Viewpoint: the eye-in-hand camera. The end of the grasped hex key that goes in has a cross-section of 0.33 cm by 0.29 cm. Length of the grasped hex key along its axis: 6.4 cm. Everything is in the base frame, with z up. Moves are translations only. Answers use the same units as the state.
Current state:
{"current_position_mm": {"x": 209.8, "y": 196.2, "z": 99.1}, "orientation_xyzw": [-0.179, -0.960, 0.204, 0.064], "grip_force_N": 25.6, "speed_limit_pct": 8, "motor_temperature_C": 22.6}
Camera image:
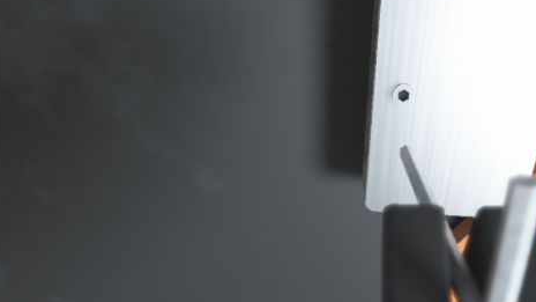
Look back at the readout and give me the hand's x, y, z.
{"x": 209.8, "y": 196.2, "z": 99.1}
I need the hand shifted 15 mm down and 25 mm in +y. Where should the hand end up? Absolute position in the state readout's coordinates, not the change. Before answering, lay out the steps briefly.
Now at {"x": 209.8, "y": 196.2, "z": 99.1}
Move by {"x": 0.0, "y": 25.0, "z": -15.0}
x: 209.8 + 0.0 = 209.8
y: 196.2 + 25.0 = 221.2
z: 99.1 - 15.0 = 84.1
So: {"x": 209.8, "y": 221.2, "z": 84.1}
